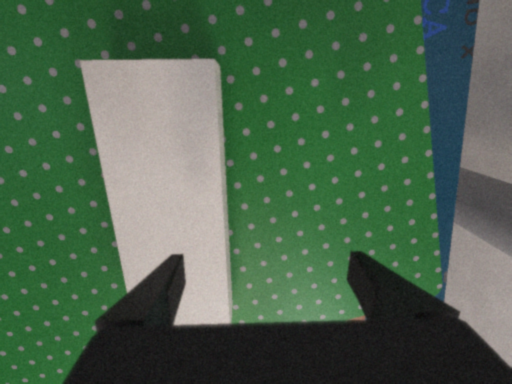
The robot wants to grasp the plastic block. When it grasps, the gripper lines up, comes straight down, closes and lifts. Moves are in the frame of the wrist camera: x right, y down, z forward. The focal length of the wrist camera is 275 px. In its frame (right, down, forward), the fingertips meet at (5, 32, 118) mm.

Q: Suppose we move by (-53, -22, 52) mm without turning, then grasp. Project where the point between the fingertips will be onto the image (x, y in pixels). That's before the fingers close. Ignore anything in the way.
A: (177, 208)

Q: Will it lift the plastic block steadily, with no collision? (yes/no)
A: yes
